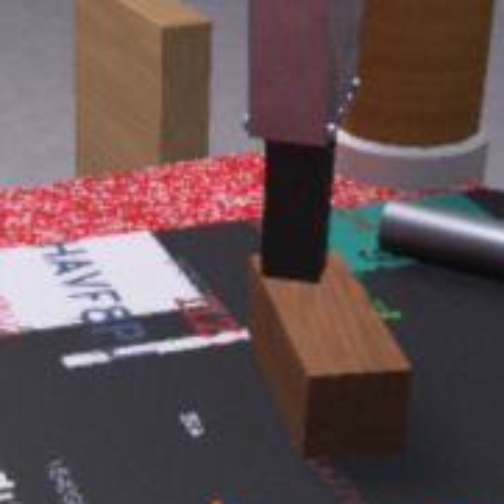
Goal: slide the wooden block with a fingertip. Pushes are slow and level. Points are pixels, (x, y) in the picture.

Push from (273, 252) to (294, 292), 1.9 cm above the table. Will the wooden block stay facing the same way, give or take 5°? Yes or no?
Yes
